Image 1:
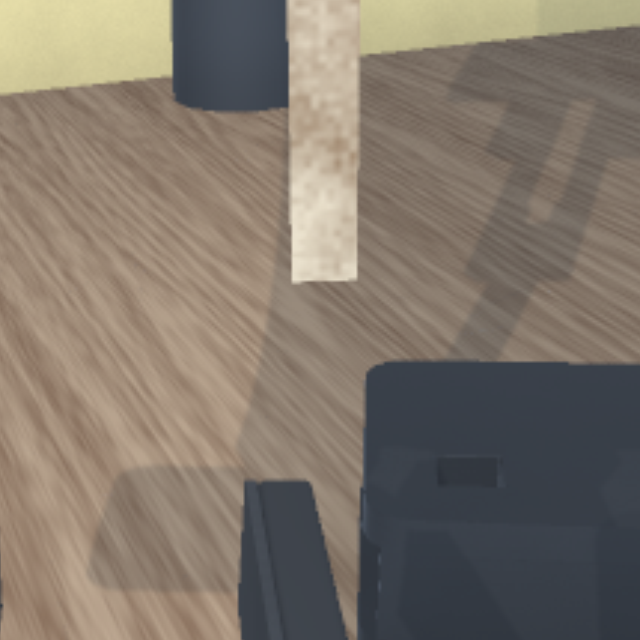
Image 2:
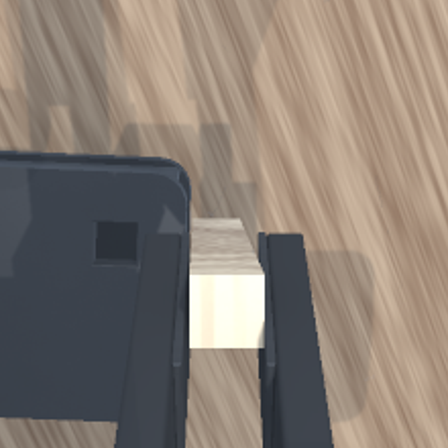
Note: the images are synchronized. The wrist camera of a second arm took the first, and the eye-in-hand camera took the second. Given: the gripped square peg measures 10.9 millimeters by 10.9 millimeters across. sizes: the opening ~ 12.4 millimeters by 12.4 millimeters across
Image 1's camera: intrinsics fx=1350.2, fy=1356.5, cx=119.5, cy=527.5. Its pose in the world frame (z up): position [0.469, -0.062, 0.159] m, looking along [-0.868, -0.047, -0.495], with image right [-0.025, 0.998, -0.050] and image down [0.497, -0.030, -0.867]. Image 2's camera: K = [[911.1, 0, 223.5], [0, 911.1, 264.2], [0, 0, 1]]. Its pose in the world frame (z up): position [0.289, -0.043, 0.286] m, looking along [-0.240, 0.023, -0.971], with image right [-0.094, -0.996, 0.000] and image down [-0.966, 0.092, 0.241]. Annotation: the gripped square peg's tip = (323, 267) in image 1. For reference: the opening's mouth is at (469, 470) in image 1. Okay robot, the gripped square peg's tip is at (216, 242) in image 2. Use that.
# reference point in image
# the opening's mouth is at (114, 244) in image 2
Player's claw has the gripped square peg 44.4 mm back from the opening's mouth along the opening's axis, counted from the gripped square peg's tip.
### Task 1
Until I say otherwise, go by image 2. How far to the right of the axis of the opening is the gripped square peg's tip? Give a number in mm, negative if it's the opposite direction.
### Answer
29.0
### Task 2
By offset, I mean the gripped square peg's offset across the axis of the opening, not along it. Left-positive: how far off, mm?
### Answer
-29.0 mm
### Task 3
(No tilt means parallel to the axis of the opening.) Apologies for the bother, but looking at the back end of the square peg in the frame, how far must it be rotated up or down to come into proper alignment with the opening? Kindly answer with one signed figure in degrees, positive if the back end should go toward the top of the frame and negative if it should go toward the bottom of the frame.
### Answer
-5°
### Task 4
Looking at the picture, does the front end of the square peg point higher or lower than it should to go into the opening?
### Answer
lower
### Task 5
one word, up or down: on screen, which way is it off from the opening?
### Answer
up
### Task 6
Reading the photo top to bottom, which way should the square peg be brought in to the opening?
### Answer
Toward the bottom
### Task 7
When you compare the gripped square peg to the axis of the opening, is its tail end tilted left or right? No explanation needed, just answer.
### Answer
right
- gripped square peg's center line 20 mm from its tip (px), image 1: (323, 154)
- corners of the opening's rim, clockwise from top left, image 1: (435, 454), (499, 456), (504, 486), (437, 484)
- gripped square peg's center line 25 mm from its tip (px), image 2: (218, 257)
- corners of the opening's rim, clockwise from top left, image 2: (92, 221), (137, 223), (136, 266), (92, 264)
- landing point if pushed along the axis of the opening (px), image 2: (217, 207)
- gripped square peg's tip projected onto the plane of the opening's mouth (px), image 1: (317, 494)
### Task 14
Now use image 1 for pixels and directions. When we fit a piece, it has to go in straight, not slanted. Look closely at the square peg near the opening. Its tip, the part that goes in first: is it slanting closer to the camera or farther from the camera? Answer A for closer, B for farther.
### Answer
B
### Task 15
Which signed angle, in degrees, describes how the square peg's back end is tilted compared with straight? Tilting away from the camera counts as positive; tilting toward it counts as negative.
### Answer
-5°
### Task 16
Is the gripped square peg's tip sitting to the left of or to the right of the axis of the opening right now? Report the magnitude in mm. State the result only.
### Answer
left, 28.1 mm
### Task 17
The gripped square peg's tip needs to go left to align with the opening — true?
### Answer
no
